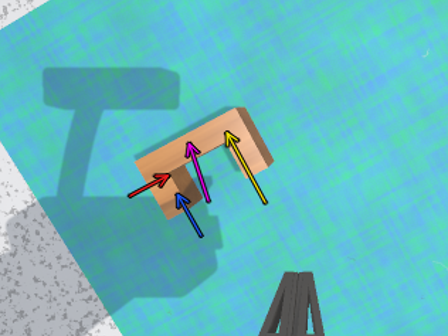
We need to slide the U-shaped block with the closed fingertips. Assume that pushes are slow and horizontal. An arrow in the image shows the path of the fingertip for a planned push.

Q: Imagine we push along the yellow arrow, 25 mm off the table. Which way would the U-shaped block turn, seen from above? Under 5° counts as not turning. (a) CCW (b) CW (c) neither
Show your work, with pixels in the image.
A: The push goes from [265, 202] to [227, 133].
In the image, it goes mostly up.
The center of mass is at [204, 155]. Projected to the push's height, it's at [200, 157].
The push's line passes right of the center of mass.
Pushing up, right of the center of mass, turns it counterclockwise.
Answer: a
